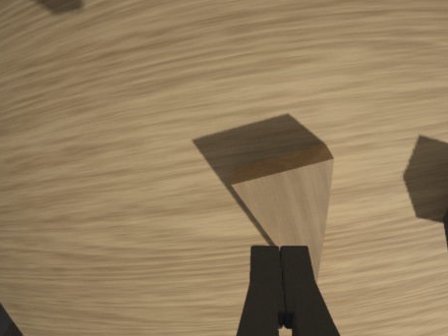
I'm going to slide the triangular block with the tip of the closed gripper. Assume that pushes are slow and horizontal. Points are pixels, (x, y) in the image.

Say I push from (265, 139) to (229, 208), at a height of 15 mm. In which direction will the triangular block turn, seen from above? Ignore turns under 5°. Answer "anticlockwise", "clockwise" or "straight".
anticlockwise
